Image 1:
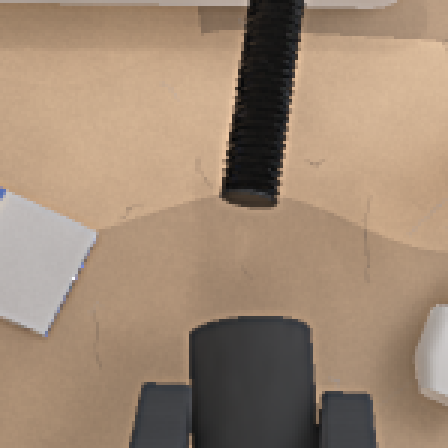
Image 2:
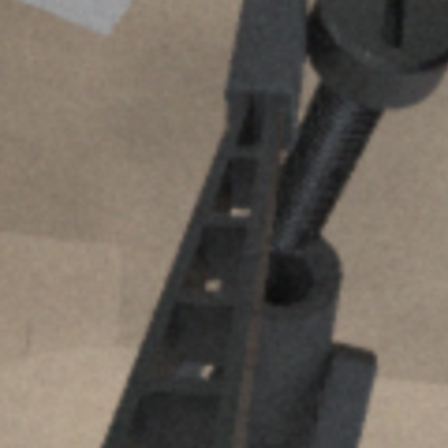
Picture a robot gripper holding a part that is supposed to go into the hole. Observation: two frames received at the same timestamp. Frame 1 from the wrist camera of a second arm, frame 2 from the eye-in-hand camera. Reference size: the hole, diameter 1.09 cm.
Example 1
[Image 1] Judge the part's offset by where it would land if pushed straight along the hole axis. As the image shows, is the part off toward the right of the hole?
Yes
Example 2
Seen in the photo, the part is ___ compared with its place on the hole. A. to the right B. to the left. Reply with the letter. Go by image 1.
A
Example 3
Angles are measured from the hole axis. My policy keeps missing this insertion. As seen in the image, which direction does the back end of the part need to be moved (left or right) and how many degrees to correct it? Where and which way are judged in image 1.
Left, 10.8 degrees
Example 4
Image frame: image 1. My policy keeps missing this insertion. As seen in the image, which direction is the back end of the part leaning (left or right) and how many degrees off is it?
Right, 10.8 degrees
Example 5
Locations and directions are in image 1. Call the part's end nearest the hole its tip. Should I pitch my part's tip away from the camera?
No.
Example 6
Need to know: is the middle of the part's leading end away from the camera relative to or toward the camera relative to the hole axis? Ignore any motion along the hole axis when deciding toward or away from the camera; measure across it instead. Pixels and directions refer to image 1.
Toward
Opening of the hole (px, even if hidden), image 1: (249, 333)
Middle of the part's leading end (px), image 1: (248, 201)
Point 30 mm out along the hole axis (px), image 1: (241, 168)
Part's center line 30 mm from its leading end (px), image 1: (272, 32)
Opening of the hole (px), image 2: (281, 270)
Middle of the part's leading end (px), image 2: (288, 225)
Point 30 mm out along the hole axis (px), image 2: (298, 143)
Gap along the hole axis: 20 mm
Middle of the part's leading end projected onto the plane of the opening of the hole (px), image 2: (278, 310)
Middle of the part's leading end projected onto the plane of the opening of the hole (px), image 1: (255, 319)
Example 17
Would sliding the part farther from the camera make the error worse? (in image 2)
No
